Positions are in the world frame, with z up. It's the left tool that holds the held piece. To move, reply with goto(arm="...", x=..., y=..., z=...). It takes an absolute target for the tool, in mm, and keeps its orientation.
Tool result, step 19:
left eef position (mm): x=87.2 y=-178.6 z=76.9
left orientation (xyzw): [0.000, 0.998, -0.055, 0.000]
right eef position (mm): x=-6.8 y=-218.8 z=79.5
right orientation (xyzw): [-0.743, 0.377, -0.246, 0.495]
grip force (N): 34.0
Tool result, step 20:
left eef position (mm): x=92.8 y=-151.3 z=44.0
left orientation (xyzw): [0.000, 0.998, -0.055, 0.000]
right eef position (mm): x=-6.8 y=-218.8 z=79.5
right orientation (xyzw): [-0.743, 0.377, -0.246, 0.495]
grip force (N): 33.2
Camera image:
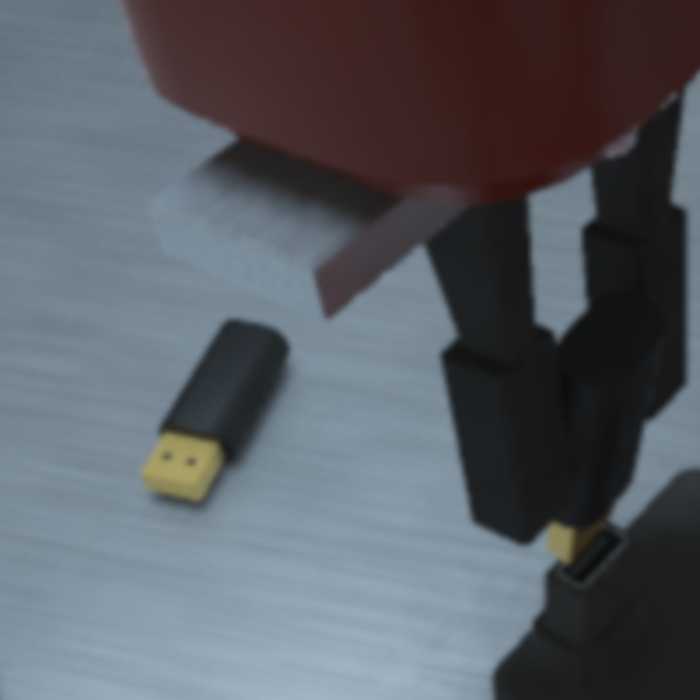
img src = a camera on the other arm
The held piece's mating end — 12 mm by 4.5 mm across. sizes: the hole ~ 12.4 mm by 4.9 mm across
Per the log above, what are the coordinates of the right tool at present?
x=-6.8 y=-218.8 z=79.5
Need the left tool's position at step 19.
x=87.2 y=-178.6 z=76.9
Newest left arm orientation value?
[0.000, 0.998, -0.055, 0.000]
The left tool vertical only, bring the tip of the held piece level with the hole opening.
goto(arm="left", x=92.8, y=-151.3, z=34.8)
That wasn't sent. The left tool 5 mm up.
goto(arm="left", x=92.8, y=-151.3, z=49.0)
